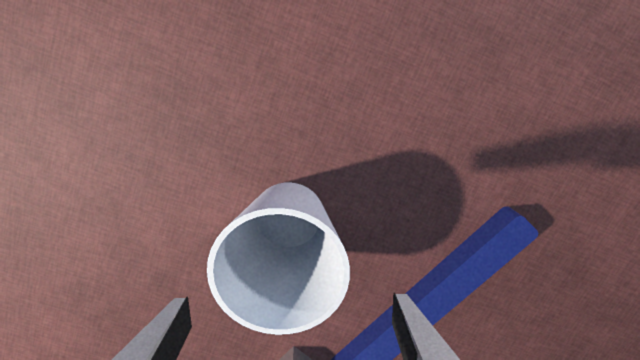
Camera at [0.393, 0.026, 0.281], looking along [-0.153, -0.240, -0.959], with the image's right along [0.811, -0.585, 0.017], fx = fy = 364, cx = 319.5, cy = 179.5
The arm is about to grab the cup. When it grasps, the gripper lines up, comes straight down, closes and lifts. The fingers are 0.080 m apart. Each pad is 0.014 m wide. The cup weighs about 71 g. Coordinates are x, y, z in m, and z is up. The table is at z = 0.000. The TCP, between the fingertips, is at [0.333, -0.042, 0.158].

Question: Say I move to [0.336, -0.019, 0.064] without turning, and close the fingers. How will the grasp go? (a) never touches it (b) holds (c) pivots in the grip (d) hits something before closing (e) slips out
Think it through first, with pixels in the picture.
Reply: Open fingertips: [218, 190] and [346, 188]
Their height above the table: 0.064 m
Way in: clear.
The fingers overlap it by 0.026 m from their tips.
They meet a corner or a slope.
That's too steep for friction to hold.
Answer: e
